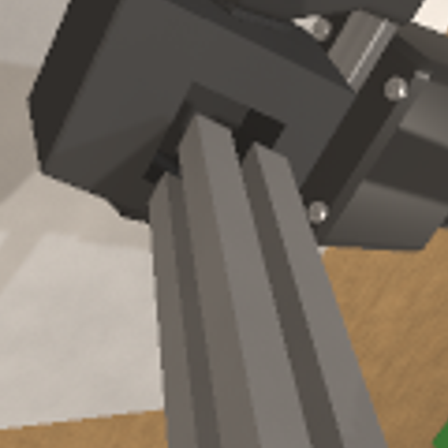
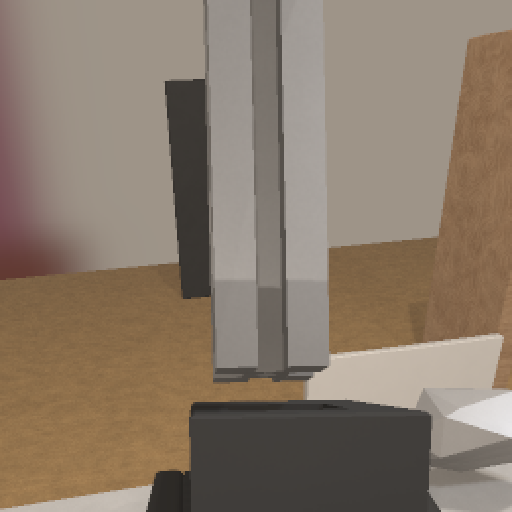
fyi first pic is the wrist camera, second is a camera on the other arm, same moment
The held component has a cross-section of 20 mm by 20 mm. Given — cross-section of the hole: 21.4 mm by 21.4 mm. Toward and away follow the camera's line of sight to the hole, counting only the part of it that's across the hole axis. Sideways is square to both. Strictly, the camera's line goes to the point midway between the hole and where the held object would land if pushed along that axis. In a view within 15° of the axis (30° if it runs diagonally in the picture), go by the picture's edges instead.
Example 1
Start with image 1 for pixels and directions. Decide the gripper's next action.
Swing the held component's rear end 5° right and 6° away from the camera, pivoting on its tip. Move the held component 1.9 mm right and 2.6 mm toward the camera. Then guide it straight in.
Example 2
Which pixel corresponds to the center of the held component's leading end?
(216,181)
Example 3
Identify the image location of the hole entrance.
(214,151)
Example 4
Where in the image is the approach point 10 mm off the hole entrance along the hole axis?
(224,174)
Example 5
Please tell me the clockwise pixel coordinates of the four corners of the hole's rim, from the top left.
(193,80), (286,124), (232,216), (142,178)
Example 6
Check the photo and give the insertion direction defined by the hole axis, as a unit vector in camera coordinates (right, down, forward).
[-0.16, -0.66, 0.73]
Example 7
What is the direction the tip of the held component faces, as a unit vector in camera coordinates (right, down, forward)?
[-0.03, -0.63, 0.78]
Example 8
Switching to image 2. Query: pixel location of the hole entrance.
(281,406)
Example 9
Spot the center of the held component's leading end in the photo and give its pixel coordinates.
(265,375)
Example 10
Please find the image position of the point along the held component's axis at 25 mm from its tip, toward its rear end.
(263,244)
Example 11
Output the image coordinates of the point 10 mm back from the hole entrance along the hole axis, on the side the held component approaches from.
(281,354)
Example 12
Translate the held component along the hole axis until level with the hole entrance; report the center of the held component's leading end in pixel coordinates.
(265,407)
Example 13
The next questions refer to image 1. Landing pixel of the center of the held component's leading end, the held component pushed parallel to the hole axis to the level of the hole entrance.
(210,167)
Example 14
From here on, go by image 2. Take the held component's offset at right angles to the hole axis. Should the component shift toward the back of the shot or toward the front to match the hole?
Toward the back
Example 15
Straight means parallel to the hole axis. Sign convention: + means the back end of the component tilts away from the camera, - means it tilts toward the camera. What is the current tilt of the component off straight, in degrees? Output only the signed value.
+8
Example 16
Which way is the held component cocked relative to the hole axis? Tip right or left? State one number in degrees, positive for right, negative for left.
1
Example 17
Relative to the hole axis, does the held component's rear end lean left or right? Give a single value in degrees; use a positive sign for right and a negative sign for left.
-1
